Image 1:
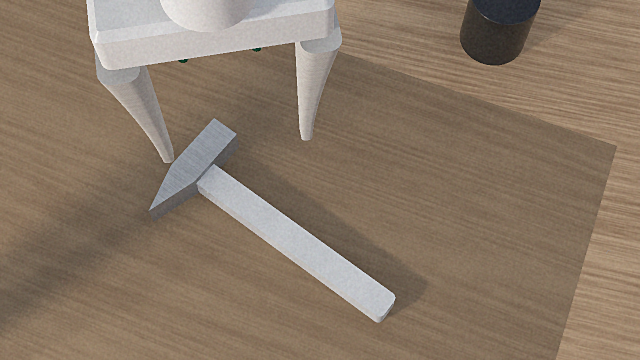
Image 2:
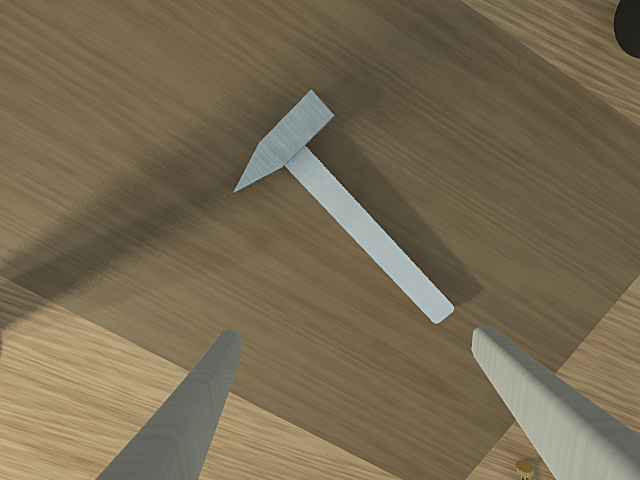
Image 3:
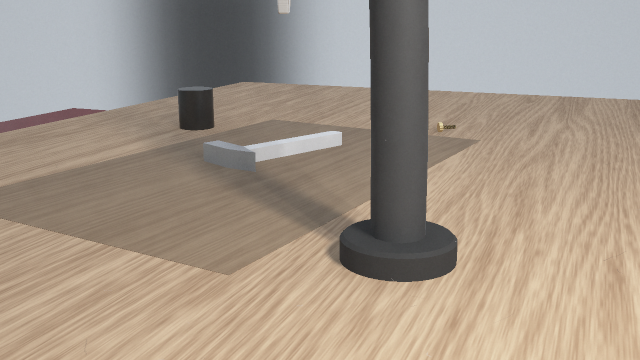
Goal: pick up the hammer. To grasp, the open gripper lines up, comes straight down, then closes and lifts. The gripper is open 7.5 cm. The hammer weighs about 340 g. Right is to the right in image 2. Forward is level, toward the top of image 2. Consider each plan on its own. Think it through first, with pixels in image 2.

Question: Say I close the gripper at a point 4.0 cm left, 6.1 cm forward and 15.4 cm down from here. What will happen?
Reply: Open fingertips: (228, 153) and (333, 151)
Their height above the table: 2.7 cm
Way in: clear.
Between the pads: nothing. They close 0.3 cm short of it.
Answer: The fingers miss it, and close on air.

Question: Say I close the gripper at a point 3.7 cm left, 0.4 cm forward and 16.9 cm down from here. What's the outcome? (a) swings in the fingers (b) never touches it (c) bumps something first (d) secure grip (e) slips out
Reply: Open fingertips: (241, 227) and (336, 226)
Their height above the table: 1.1 cm
Way in: a finger hits the hammer at (342, 221).
Answer: c

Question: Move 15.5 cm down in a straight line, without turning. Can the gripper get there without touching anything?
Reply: Path of the gripper's tip: (356, 342) to (337, 236)
Height above the table: 18.0 cm to 2.6 cm
Nothing is in the way.
Answer: Yes
